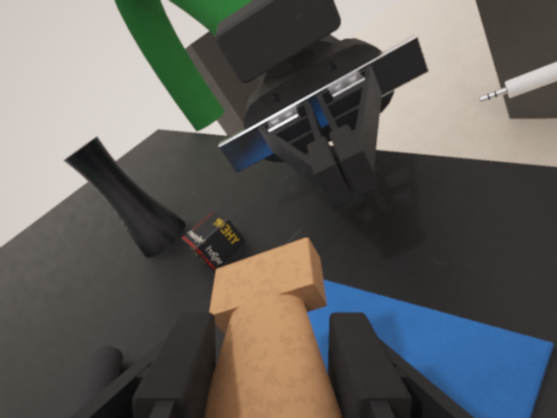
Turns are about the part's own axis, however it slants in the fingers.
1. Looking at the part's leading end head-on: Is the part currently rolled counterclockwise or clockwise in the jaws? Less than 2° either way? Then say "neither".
Clockwise
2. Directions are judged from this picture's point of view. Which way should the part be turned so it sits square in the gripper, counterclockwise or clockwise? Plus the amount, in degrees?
Clockwise, 26.2°
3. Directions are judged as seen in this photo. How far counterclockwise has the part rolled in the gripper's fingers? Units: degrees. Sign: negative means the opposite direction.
+26.2
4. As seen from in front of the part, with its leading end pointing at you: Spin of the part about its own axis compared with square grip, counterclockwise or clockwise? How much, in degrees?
Clockwise, 26.2°
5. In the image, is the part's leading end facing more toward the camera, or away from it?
Away
